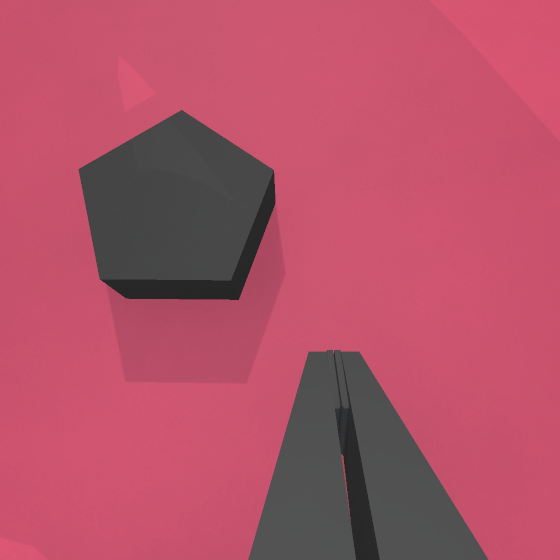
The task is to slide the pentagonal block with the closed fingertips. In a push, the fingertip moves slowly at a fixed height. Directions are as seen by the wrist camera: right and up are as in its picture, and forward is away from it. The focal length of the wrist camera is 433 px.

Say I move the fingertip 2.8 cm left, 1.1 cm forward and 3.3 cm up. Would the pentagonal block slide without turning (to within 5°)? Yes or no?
Yes
